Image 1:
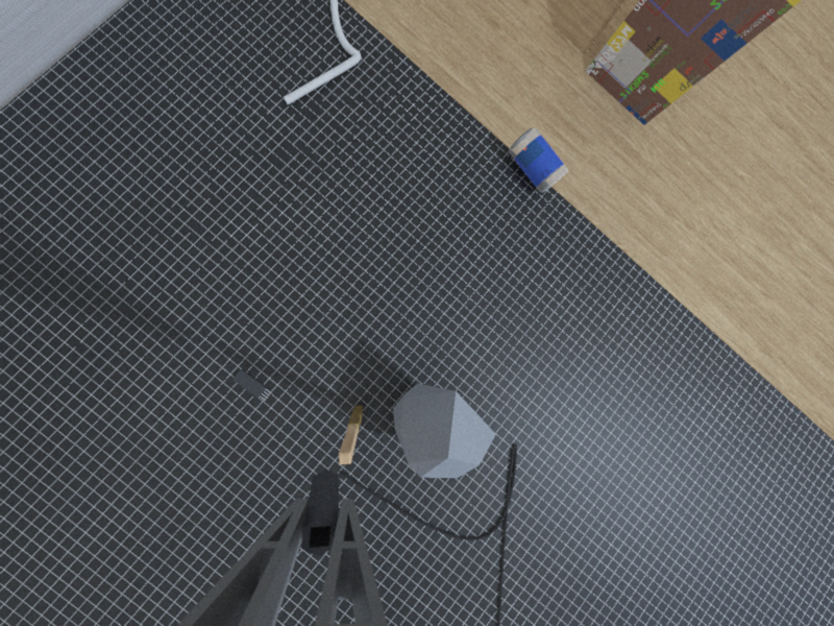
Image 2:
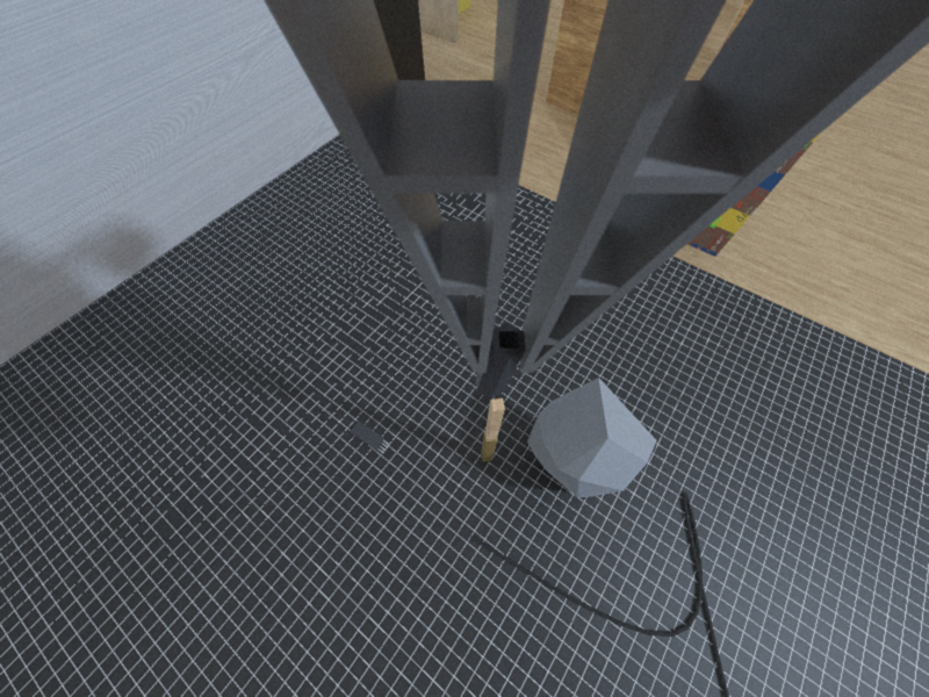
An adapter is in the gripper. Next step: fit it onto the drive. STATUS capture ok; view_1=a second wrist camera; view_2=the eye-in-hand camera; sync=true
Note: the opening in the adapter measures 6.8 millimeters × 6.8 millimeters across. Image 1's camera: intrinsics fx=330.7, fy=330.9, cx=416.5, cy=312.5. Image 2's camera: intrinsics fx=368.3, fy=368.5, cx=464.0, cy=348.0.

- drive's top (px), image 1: [344, 458]
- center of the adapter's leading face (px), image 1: [325, 483]
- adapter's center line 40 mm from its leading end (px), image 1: [320, 535]
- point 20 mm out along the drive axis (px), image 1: [340, 473]
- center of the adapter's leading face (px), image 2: [489, 384]
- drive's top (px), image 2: [497, 404]
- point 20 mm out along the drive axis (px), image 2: [500, 389]
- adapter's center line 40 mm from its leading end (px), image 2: [508, 340]
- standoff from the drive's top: 28.1 mm
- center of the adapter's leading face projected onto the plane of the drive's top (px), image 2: [486, 406]
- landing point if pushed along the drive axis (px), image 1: [334, 460]
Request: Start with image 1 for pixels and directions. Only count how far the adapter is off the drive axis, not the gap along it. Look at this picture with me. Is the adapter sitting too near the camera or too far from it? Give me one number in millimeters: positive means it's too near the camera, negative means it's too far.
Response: -2.4 mm
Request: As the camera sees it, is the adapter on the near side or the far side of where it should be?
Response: the far side
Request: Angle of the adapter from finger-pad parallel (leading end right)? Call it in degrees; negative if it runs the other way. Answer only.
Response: -6
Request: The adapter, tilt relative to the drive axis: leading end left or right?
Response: left
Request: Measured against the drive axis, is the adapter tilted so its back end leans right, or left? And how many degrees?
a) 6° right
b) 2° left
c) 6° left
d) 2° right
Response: a
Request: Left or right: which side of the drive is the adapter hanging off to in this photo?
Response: left
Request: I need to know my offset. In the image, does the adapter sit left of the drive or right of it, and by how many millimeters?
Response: Left of it, 5.3 mm
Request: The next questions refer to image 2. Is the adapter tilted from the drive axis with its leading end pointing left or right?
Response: left
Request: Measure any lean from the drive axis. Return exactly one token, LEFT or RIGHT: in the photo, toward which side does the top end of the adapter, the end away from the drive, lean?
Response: RIGHT
